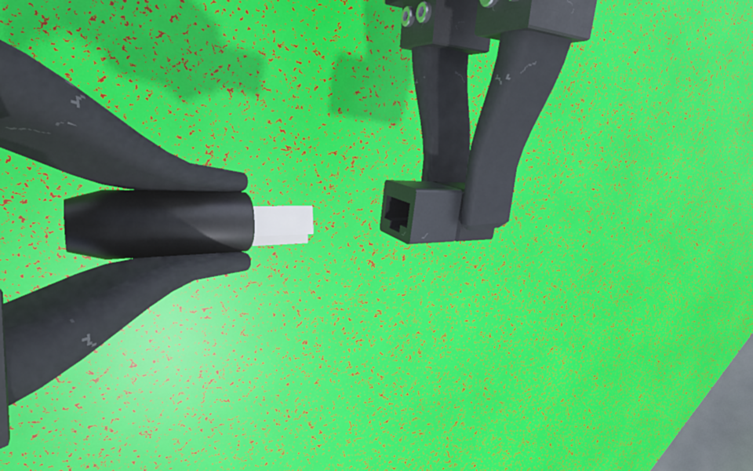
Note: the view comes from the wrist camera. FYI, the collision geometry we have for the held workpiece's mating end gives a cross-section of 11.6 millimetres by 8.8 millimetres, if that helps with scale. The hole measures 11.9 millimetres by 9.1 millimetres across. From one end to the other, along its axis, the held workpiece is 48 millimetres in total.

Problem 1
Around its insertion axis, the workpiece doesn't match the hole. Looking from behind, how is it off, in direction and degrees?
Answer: Counter-clockwise by 15.2°

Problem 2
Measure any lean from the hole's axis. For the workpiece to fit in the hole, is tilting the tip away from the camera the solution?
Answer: No

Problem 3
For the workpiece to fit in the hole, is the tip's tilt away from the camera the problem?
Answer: Yes

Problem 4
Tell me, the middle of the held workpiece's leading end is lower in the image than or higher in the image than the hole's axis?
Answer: lower

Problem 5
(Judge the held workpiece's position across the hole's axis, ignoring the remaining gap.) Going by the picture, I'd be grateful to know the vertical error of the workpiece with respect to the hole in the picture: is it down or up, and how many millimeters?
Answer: Down, 2.2 mm
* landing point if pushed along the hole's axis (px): (395, 218)
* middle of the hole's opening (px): (396, 211)
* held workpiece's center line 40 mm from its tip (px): (116, 224)
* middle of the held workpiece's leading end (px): (303, 220)
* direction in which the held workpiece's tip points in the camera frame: [0.83, -0.04, 0.55]
